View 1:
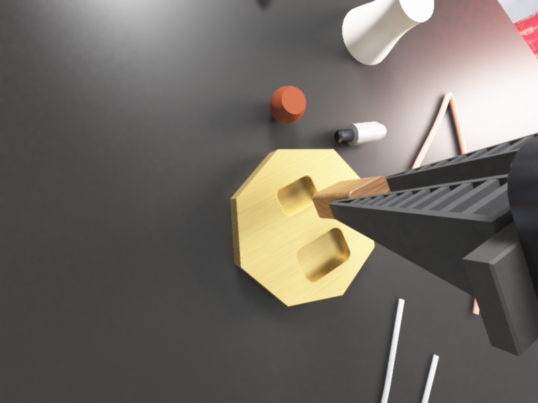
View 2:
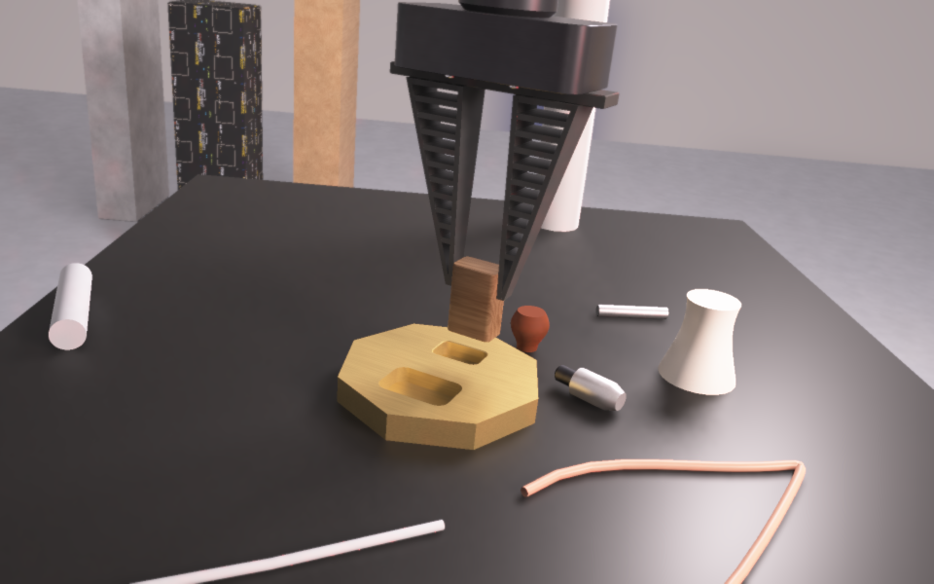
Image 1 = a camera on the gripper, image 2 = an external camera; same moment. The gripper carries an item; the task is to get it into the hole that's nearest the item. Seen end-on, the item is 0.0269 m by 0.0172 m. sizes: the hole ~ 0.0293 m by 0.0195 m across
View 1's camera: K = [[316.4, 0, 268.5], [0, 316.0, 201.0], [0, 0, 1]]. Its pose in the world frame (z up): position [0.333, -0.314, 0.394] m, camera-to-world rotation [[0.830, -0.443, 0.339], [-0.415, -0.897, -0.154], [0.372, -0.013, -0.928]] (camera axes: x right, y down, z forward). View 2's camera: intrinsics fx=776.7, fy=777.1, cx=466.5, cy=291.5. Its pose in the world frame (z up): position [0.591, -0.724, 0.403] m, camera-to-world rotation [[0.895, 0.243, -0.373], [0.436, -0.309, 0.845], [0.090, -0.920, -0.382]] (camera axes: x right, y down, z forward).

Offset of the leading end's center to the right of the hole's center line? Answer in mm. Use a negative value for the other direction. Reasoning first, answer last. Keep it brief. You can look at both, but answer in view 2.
Leading end at (473,331), hole at (460,352)
Gap along the axis ≈ 20.1 mm
Pushed straight in, it lands at (470,363)
Its miss has a component of 11.4 px right
Scale that way ≈ 1.74 px/mm
Offset = 11.4 / 1.74 = 6.6 mm
=> 6.6
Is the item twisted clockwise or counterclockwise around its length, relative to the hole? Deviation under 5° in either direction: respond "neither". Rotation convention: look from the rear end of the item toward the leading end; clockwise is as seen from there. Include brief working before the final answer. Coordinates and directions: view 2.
Across its leading end, its midline runs from (453,325) to (494,338)
Matched to the hole, that would run from (453,325) to (494,337)
So it's rolled about 2° clockwise
=> neither
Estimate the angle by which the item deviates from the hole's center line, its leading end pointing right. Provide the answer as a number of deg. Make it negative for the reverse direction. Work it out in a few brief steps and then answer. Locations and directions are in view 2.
Leading end at (473,331)
30 mm back along its center line: (478,281)
If it were straight, that would be at (478,281)
The difference has a component of 0.0 px left
At about 1.84 px/mm, that's 0.0 / 1.84 = 0.0 mm
Its rear end leans asin(0.0 / 30) = 0° that way
=> 0
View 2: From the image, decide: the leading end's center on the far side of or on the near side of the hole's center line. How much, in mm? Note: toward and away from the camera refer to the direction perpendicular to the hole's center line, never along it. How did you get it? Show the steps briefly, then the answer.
View 2: leading end at (473,331), hole at (460,352)
View 1: leading end at (331,199), hole at (298,195)
Let g be the gap along the axis, d the offset away from view 2's camera, and s the offset to the right in view 2
s ≈ 6.6 mm
In view 2 it looks 12.2 mm out along the axis: 0.89 g + 0.45 d = 12.2
In view 1 it looks 21.3 mm out along the axis: 0.46 g - 0.64 d + 0.62 s = 21.3
Solving: g = 20.0 mm, d = -12.5 mm
=> near side, 12.5 mm
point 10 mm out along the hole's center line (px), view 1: (305,194)
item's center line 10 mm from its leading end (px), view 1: (340,199)
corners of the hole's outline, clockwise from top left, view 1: (275,191), (309,174), (320,198), (286,217)
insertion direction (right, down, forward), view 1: [-0.37, 0.01, 0.93]
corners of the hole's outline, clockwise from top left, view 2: (430,351), (445,339), (489,352), (475,365)
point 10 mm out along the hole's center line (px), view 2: (461,336)
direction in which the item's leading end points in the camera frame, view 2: [-0.09, 0.92, 0.38]
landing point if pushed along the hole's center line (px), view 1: (315,200)
